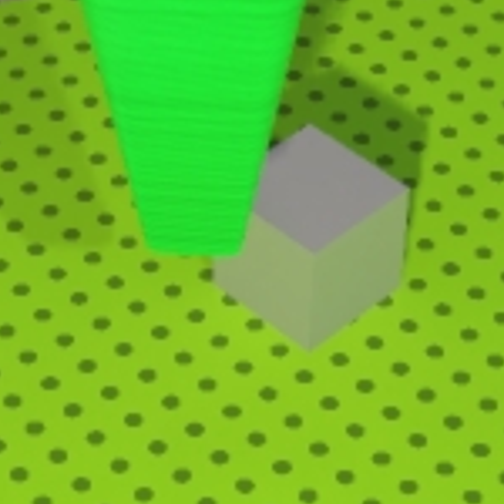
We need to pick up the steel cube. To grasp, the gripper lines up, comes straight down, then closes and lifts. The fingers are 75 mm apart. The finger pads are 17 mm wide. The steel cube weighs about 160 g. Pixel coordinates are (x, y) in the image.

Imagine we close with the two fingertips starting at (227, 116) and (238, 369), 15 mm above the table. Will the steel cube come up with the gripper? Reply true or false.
false
